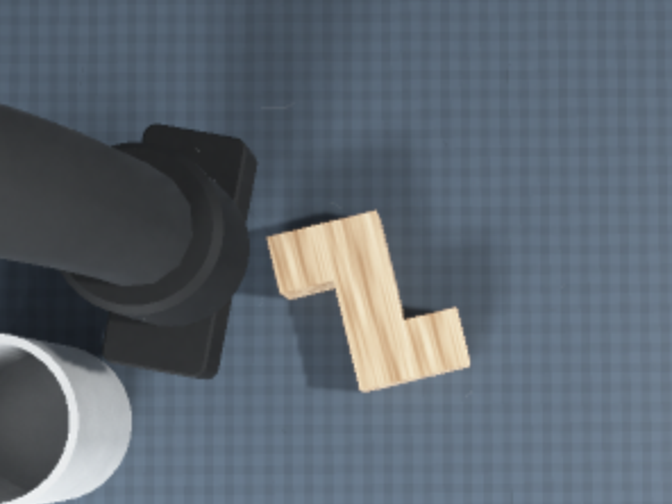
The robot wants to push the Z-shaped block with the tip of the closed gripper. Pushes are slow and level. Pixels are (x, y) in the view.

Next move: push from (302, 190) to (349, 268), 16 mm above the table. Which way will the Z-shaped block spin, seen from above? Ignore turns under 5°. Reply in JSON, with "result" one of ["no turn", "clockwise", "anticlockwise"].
{"result": "no turn"}
